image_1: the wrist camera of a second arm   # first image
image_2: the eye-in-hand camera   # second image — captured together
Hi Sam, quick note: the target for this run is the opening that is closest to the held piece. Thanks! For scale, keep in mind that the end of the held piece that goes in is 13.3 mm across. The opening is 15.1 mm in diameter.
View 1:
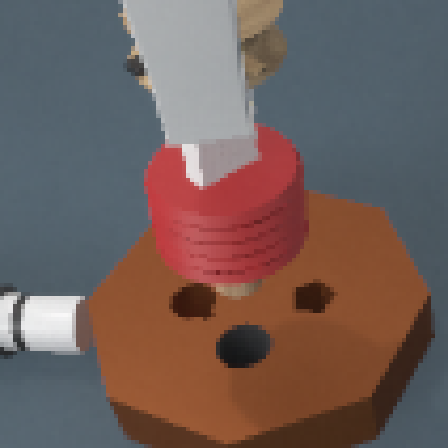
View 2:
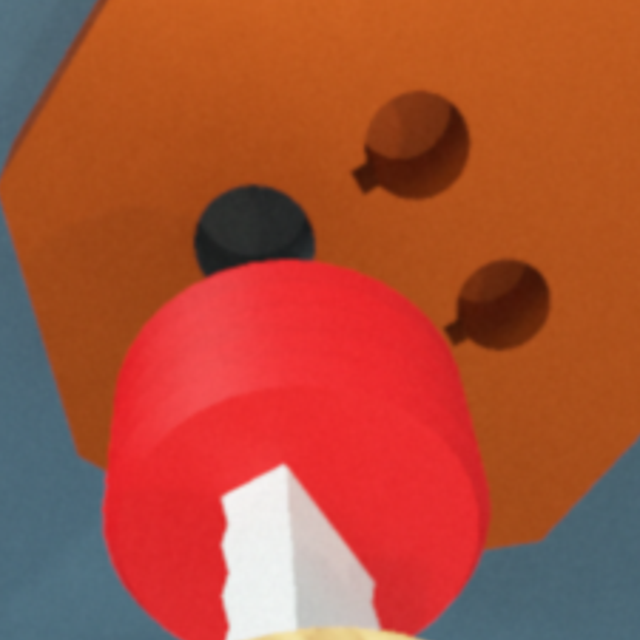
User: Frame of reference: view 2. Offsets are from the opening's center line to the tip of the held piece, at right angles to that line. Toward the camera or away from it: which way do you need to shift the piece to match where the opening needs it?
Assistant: Toward
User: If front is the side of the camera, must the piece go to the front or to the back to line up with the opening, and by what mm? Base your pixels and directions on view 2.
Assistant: To the front, 3.3 mm.
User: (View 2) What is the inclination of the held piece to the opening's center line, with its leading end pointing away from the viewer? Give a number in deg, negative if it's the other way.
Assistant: -5.3
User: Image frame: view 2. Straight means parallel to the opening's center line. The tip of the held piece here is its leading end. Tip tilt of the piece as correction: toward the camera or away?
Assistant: As correction, the tip should be tilted 5.3° away from the camera.
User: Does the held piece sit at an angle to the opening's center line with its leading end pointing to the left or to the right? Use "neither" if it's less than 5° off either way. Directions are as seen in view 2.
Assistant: neither
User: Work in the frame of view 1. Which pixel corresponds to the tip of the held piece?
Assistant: (238, 278)
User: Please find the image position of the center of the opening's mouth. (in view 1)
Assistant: (243, 346)
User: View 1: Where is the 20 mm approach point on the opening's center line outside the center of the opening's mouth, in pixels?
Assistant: (228, 294)
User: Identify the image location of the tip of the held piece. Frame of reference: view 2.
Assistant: (285, 343)
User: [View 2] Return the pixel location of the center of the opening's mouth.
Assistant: (255, 245)
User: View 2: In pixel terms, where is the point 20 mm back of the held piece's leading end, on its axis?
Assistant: (293, 441)
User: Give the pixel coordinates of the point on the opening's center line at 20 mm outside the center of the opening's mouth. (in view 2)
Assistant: (260, 309)
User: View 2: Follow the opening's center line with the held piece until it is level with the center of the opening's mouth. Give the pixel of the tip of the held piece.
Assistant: (277, 270)
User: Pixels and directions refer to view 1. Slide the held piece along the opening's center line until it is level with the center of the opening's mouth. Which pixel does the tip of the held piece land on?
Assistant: (254, 336)
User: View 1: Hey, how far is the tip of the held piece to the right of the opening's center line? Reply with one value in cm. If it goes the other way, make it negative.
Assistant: +0.34
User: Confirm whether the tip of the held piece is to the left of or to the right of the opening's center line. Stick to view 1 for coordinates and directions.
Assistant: right
